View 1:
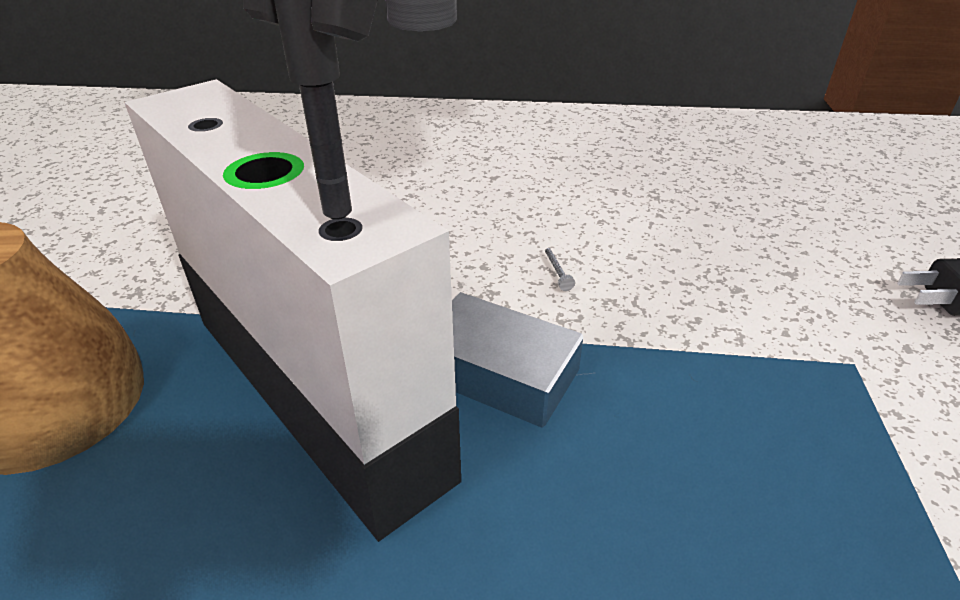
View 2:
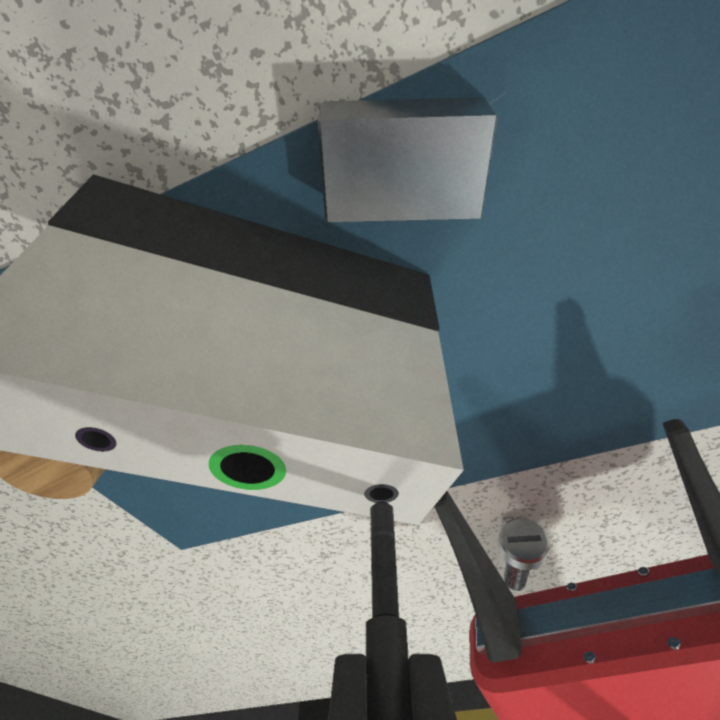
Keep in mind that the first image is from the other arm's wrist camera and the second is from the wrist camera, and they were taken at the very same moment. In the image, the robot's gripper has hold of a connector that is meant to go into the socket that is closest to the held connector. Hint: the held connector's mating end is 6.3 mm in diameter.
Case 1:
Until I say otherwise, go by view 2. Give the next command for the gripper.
It's lined up and straight, so push it straight in.
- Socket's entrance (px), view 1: (340, 229)
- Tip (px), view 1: (338, 214)
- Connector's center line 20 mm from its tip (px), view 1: (323, 126)
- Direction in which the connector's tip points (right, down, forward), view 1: [0.01, 0.78, 0.63]
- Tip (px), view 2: (381, 505)
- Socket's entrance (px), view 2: (381, 493)
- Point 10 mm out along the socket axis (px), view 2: (382, 527)
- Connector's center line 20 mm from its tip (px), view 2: (384, 579)
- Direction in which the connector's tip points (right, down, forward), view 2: [0.00, -0.68, 0.73]
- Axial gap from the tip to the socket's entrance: 3.8 mm
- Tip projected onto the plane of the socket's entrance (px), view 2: (381, 493)
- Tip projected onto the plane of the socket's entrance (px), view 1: (340, 228)
